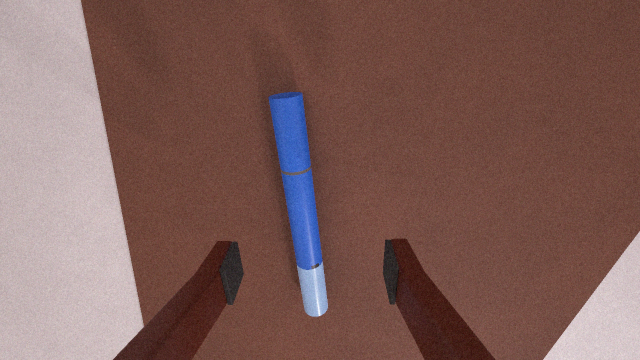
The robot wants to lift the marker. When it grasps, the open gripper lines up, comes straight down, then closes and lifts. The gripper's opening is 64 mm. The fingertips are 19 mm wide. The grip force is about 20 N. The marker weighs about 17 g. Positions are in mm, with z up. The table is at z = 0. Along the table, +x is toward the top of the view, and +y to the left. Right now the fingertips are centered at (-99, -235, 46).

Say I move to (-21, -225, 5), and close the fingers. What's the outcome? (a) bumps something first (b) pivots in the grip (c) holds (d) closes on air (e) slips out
d

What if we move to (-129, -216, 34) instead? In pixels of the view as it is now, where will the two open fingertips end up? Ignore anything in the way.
(218, 285) and (338, 284)

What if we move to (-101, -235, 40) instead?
(245, 252) and (381, 251)

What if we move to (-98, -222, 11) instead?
(235, 213) and (350, 211)

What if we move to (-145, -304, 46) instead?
(384, 331) and (511, 331)

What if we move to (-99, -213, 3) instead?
(223, 207) and (333, 205)

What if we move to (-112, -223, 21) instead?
(235, 245) and (352, 244)

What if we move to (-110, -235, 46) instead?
(244, 277) and (381, 276)
